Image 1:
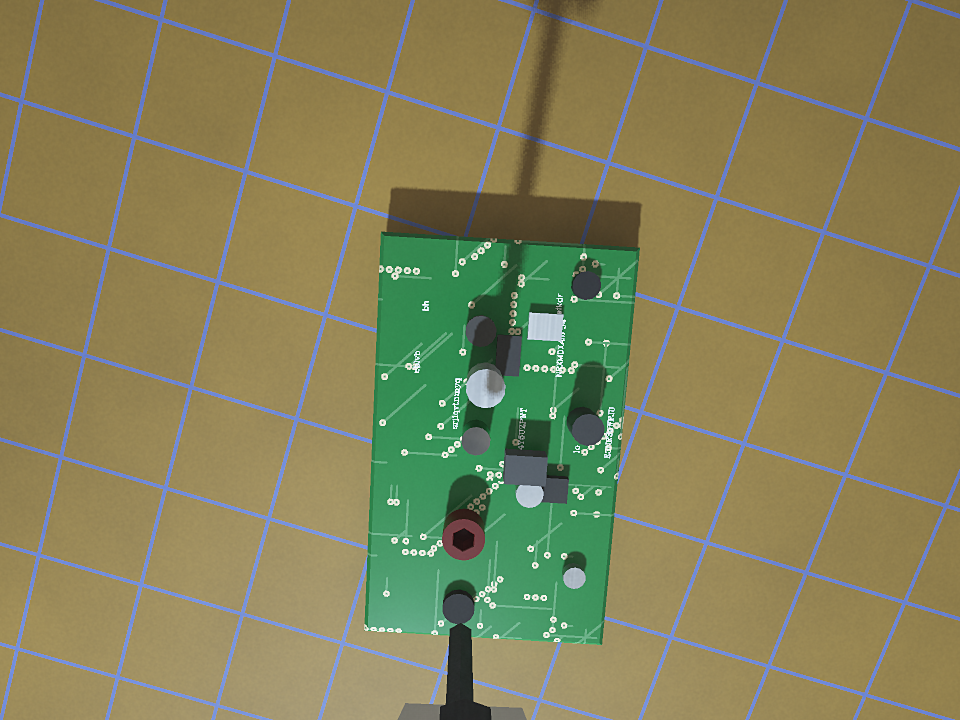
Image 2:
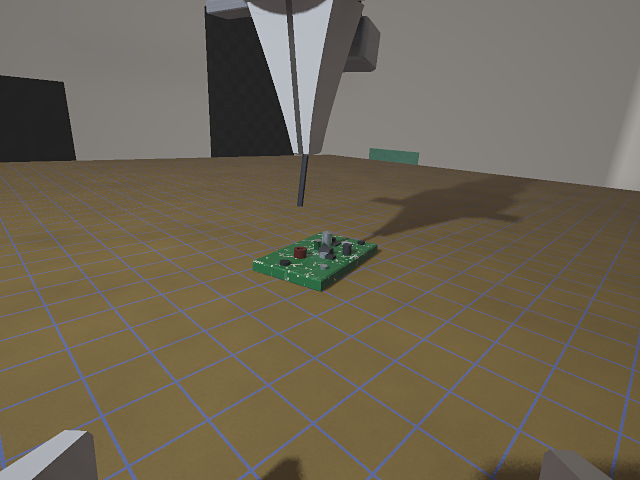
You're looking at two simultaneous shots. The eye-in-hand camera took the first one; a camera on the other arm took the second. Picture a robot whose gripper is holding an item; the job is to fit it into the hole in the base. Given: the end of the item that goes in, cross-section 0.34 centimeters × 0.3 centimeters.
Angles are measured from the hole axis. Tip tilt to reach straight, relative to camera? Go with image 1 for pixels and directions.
8° toward the camera.
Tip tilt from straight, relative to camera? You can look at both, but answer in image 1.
8° away from the camera.
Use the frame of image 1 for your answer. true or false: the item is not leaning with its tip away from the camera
false
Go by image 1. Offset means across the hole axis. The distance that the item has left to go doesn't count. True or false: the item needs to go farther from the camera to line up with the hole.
False
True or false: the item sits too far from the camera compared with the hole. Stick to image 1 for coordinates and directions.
True
